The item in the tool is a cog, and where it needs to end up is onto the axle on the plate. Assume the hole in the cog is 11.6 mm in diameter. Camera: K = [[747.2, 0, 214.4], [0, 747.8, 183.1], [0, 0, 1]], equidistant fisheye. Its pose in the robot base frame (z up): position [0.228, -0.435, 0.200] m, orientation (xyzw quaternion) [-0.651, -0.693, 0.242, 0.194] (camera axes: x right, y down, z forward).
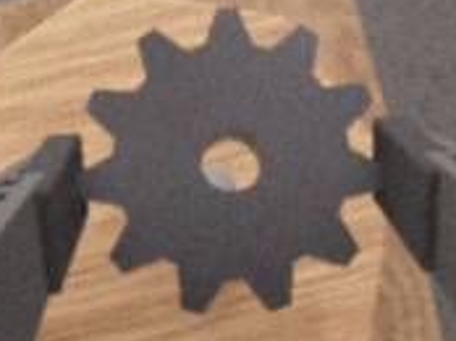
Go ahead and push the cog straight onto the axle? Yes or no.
No. Tilt the cog's back end 5° right, pivoting on its leading end. Shift the cog 3.3 mm left and 4.2 mm down in the image. Then slide it straight on.
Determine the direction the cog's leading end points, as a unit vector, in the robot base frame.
[-0.51, -0.09, -0.86]
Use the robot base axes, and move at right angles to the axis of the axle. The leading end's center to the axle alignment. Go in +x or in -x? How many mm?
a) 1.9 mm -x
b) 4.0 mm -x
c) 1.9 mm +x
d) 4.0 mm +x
d
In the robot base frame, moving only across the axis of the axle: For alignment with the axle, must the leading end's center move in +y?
no
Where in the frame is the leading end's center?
[229, 168]
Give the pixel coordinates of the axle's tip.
[210, 192]
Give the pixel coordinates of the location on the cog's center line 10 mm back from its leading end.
[231, 163]
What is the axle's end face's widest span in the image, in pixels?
52
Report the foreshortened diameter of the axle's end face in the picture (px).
51
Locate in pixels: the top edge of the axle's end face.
[210, 166]
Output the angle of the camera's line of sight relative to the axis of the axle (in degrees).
7
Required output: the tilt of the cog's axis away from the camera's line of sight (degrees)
7
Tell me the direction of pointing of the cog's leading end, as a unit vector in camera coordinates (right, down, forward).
[-0.01, 0.09, 1.00]
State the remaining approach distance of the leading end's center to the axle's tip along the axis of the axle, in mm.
Hard to tell from nearly end-on: roughly 0 to 16 mm. A look from the side would settle it.
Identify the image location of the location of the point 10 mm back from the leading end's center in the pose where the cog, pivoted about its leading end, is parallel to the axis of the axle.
[235, 162]
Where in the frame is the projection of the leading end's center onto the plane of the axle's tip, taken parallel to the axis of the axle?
[225, 172]
